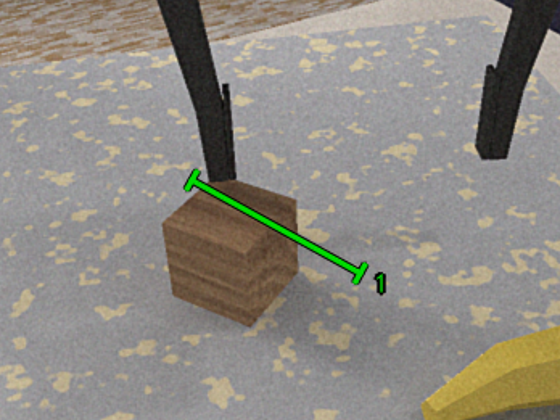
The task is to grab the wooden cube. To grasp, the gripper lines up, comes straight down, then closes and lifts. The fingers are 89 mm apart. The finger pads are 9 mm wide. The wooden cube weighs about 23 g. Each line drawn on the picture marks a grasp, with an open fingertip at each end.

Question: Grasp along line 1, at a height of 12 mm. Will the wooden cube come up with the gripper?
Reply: No
